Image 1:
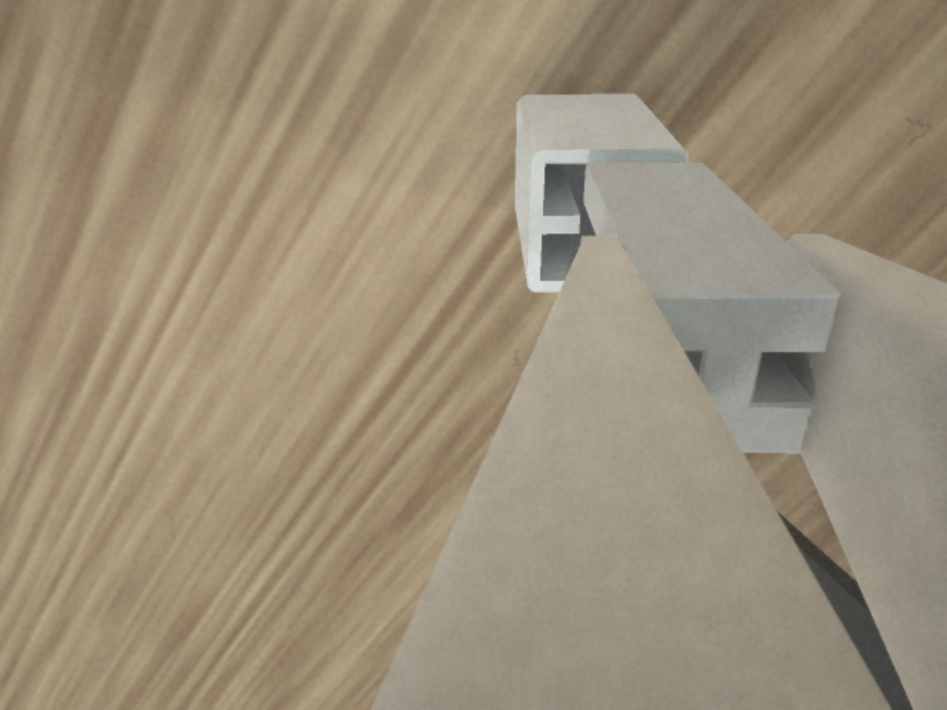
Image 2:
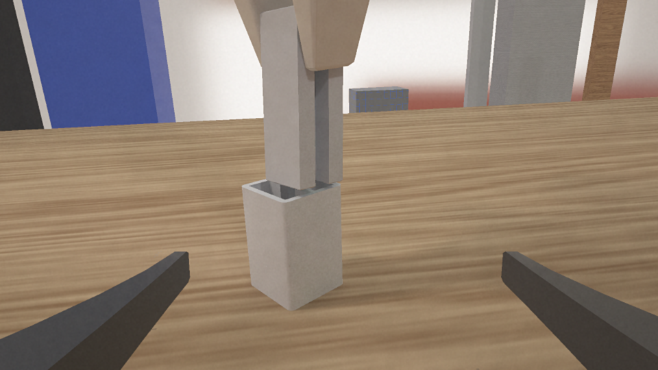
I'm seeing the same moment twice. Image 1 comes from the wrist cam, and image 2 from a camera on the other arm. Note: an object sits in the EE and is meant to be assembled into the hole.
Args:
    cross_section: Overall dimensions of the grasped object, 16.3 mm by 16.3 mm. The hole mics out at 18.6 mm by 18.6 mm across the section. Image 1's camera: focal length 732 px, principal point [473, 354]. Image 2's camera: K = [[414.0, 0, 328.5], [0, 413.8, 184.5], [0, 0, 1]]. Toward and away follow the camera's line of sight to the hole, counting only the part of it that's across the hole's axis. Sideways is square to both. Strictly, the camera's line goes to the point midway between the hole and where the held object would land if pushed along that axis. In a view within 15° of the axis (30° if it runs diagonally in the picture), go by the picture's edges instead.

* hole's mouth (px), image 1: [604, 224]
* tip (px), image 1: [638, 218]
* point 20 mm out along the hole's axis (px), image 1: [630, 284]
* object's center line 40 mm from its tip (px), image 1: [707, 342]
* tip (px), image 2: [304, 181]
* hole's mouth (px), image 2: [291, 185]
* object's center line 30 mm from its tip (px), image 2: [302, 77]
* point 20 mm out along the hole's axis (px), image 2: [287, 119]
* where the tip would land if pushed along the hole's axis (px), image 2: [304, 187]
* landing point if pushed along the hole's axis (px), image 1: [635, 213]
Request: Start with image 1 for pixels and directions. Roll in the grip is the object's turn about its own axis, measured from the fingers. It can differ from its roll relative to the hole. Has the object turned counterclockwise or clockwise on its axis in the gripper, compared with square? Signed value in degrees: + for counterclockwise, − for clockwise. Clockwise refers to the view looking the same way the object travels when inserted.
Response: 0
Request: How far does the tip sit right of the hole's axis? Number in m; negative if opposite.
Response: +0.0047
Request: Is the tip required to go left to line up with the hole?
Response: yes
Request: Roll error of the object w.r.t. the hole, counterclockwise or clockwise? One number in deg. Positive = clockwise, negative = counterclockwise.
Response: 0
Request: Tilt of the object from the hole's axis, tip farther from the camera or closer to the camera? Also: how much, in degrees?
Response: farther, 5 degrees
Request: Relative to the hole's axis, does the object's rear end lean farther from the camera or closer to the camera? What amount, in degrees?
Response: closer, 5 degrees
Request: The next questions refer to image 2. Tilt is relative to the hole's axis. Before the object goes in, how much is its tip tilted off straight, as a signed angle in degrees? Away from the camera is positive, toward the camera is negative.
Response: -4°
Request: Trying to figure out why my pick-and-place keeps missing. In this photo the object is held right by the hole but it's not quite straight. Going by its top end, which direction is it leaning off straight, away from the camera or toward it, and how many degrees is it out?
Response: Away from the camera, 4°
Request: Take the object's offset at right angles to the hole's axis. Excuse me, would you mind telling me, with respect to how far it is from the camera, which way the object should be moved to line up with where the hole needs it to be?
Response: Farther from the camera
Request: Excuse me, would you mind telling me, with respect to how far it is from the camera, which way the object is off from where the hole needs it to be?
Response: Too near the camera
